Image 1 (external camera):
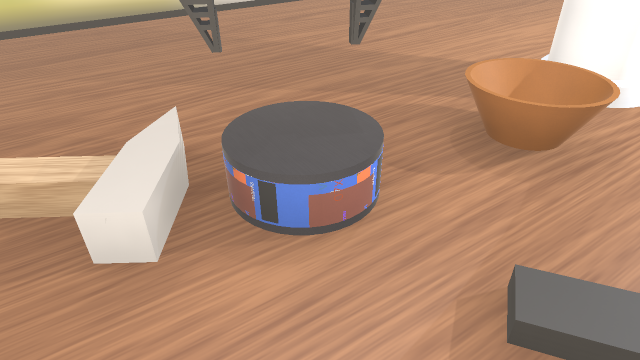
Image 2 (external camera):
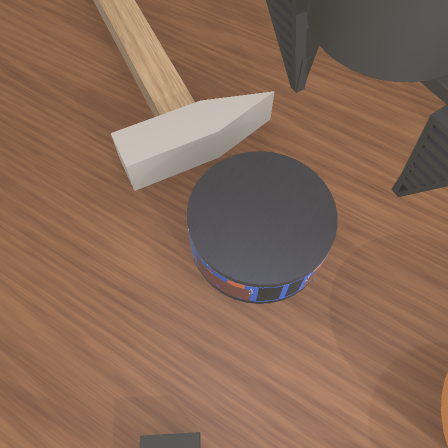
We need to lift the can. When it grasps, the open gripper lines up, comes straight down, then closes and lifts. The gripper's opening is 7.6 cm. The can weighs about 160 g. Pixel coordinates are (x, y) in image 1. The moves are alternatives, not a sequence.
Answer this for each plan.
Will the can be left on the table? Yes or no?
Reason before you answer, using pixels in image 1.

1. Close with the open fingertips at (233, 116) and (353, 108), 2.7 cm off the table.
Way in: clear.
The fingers overlap it by 0.8 cm from their tips.
They only catch its edge, so the first finger pushes it aside.
Answer: Yes

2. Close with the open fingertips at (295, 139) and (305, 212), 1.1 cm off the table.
Way in: a finger hits the can at (310, 171).
Answer: Yes
